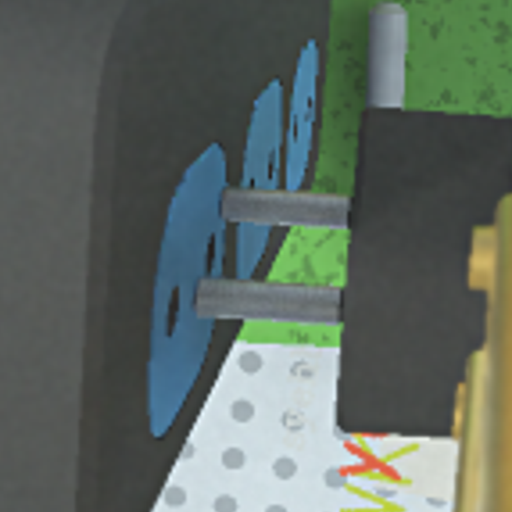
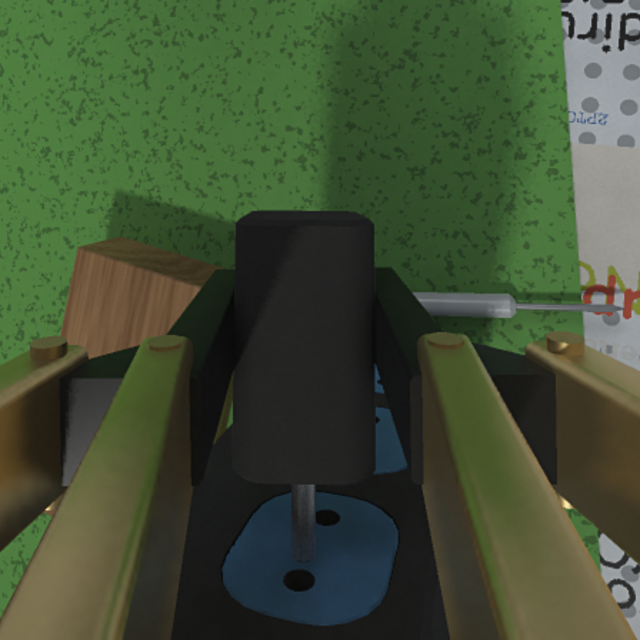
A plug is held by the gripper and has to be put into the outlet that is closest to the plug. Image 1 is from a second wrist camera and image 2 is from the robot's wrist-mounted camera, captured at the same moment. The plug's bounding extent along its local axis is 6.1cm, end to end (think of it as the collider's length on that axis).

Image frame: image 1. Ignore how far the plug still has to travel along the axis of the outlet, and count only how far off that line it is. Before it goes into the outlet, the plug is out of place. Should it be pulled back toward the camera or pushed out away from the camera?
Pulled back

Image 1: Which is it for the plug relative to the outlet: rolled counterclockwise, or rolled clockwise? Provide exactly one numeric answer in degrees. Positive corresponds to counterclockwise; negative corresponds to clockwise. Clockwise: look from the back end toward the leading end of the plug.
17

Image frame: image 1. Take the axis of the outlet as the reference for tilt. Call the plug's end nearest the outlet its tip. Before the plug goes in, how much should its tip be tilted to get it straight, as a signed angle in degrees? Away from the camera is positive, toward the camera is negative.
+3°

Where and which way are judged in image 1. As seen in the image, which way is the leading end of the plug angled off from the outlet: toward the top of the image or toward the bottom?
bottom

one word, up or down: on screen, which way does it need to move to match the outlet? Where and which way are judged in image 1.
down

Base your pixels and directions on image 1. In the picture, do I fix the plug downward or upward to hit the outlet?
Fix it downward in the picture.
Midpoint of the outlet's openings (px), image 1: (193, 281)
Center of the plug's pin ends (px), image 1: (208, 246)
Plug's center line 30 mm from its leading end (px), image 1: (459, 264)
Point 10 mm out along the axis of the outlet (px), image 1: (278, 289)
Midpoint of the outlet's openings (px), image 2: (313, 546)
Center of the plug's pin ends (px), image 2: (302, 527)
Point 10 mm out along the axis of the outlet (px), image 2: (313, 492)
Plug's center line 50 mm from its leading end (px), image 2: (304, 267)
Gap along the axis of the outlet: 0.9 mm
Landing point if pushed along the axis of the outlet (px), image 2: (302, 532)
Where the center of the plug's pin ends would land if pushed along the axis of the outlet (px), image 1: (201, 246)

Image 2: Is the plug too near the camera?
No

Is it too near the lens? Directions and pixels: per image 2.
No
